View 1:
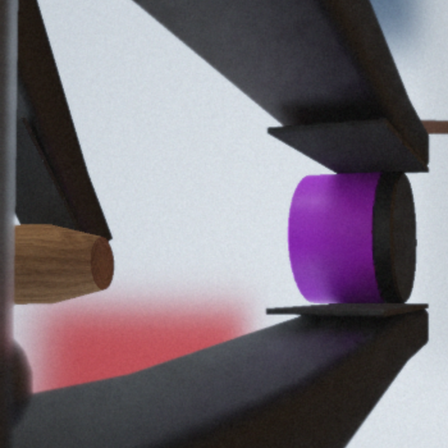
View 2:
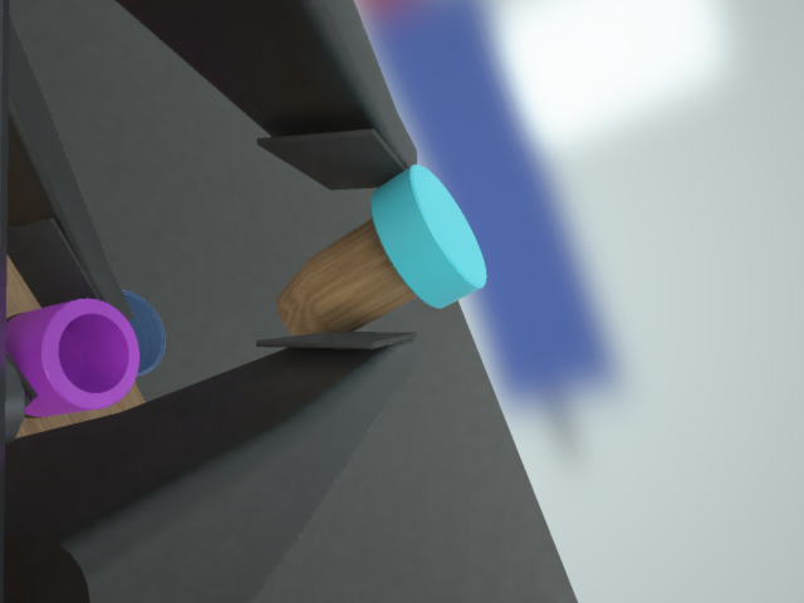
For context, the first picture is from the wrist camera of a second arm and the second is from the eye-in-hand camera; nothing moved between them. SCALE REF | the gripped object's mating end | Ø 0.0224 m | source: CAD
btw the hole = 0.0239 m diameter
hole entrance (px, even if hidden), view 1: (312, 239)
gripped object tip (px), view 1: (103, 263)
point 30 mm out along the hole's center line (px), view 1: (207, 241)
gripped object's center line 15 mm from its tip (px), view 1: (46, 264)
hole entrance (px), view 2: (96, 353)
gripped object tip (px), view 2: (297, 315)
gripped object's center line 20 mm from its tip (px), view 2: (354, 281)
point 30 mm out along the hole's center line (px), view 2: (178, 337)
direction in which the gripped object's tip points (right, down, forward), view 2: [-0.81, 0.44, 0.39]
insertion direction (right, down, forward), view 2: [-0.94, 0.17, 0.30]
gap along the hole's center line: 64.4 mm
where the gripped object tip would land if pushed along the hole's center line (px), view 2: (114, 349)
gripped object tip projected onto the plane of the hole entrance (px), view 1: (316, 262)
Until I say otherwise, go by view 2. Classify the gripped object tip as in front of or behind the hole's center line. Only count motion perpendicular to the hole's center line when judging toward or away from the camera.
behind
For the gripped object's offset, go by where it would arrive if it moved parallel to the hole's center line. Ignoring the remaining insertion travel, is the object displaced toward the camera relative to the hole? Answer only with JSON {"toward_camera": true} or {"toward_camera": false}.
{"toward_camera": false}
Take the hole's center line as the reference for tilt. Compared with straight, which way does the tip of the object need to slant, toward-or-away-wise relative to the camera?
Toward the camera
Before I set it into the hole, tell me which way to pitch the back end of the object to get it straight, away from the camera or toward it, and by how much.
Away from the camera by 7°
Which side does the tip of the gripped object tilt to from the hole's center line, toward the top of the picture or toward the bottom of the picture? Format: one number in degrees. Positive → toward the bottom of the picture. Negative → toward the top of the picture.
+16
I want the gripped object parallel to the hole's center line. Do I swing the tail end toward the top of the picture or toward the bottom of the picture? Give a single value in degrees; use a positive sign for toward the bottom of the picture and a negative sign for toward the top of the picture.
+16
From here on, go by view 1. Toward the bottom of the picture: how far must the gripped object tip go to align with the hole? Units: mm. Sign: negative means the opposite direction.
-5.9
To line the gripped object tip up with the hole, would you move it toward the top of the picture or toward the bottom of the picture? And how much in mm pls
5.9 mm up
